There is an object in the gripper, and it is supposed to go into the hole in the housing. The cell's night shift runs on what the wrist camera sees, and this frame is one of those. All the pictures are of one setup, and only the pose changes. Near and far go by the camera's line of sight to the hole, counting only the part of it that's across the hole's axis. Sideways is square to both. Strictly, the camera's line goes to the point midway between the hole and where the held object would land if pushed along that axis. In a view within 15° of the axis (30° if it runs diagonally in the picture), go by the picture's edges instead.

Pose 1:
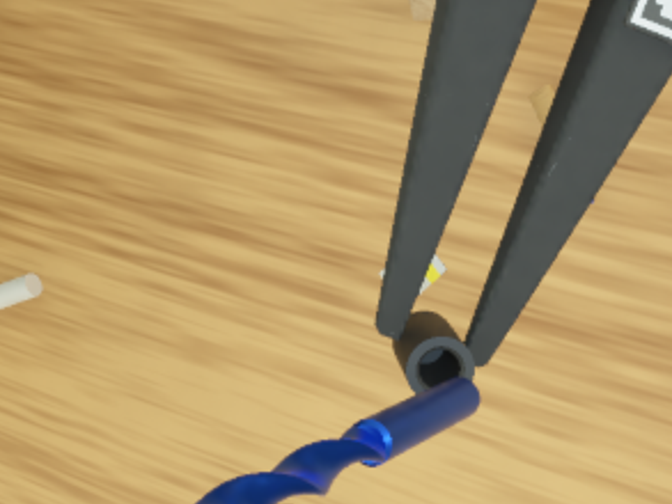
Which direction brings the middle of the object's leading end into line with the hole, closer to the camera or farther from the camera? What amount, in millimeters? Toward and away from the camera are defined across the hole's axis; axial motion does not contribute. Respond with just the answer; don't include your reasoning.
Closer, 4 mm

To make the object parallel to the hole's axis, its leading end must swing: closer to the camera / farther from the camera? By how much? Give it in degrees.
Closer, 20.9°

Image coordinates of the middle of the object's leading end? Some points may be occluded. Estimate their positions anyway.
(462, 396)

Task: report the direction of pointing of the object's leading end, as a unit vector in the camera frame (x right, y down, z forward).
[0.48, -0.22, 0.85]

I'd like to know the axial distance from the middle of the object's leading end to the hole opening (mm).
13 mm

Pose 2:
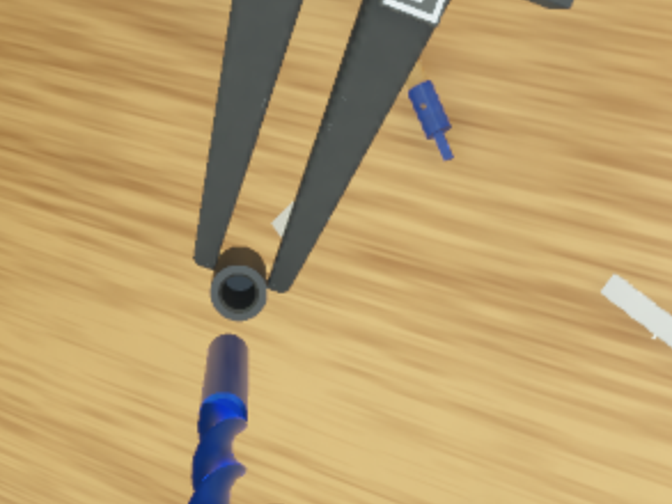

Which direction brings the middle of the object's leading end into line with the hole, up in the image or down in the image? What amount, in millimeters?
0 mm

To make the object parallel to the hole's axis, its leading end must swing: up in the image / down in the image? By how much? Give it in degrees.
0.0°

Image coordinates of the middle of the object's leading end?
(228, 352)

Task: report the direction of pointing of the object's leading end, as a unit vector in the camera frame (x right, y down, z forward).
[-0.07, -0.34, 0.94]

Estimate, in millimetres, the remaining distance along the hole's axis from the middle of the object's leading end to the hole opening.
Can't tell exactly when looking along the axis: about 47 to 81 mm. A side view would help.

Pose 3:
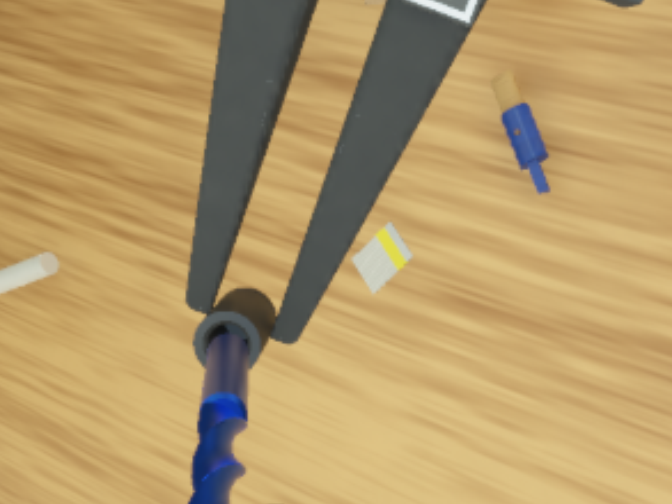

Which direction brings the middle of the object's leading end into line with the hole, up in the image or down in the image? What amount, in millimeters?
0 mm

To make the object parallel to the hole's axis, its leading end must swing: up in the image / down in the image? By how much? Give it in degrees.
Down, 1.5°

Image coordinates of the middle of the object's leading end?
(228, 352)

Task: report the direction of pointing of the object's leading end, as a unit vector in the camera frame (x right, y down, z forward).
[-0.07, -0.34, 0.94]

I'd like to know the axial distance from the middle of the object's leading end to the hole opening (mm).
7 mm

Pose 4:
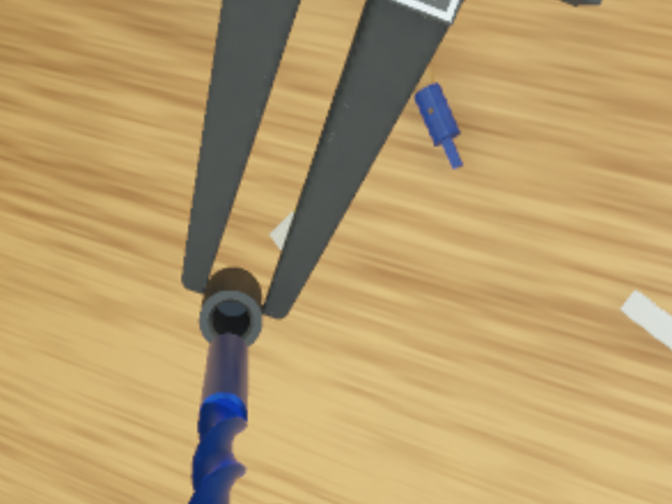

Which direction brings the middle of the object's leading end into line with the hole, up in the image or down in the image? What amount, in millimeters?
0 mm

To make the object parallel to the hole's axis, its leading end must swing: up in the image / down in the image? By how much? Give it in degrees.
0.0°

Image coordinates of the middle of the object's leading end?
(228, 352)

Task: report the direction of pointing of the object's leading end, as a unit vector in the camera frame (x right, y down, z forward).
[-0.07, -0.34, 0.94]

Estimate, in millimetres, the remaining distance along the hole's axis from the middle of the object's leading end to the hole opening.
Can't tell exactly when looking along the axis: about 14 to 45 mm. A side view would help.

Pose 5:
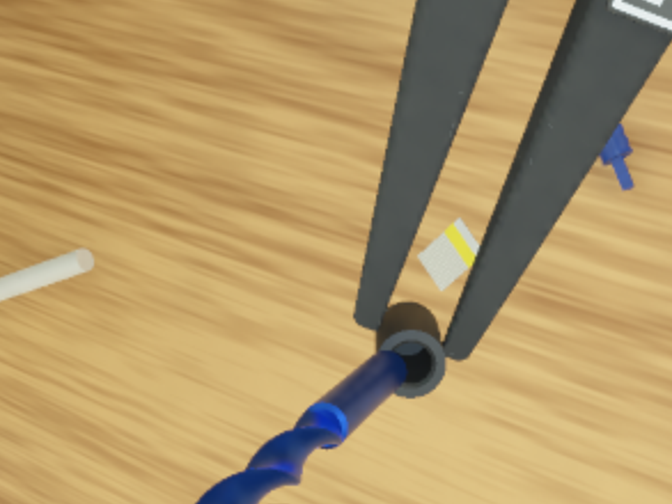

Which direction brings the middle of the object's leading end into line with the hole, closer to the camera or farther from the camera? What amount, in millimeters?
0 mm

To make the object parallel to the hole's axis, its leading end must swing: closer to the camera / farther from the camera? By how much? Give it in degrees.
Closer, 3.2°

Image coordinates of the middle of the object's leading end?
(387, 369)

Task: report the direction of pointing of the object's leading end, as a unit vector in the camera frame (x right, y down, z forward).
[0.31, -0.29, 0.91]

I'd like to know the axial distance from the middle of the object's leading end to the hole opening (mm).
1 mm

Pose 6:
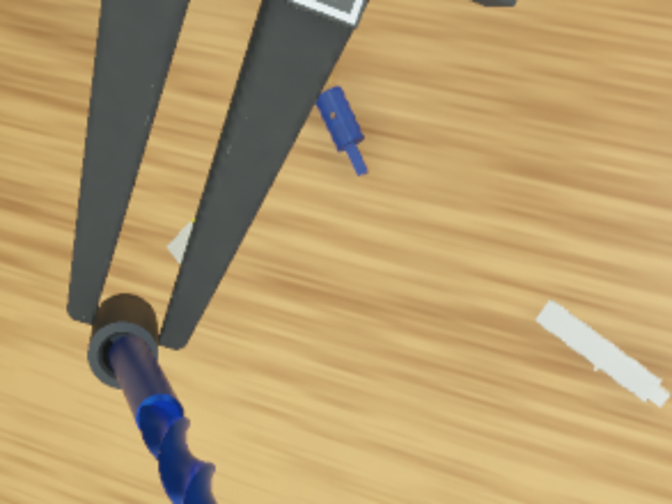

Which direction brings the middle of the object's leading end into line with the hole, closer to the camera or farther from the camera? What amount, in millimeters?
Farther, 2 mm

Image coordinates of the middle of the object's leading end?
(129, 354)

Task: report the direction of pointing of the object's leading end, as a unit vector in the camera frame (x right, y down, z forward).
[-0.29, -0.33, 0.90]

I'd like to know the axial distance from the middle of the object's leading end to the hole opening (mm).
4 mm

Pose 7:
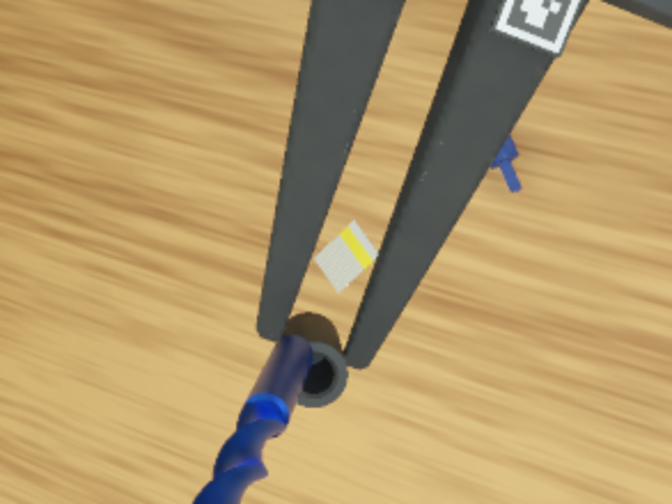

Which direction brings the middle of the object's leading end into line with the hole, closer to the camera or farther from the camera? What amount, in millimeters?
Farther, 7 mm

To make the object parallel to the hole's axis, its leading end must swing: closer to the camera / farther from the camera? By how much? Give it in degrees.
Closer, 1.3°

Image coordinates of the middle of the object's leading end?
(293, 353)

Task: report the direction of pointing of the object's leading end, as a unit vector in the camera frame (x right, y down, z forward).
[0.08, -0.33, 0.94]

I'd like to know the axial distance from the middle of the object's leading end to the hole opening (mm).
3 mm
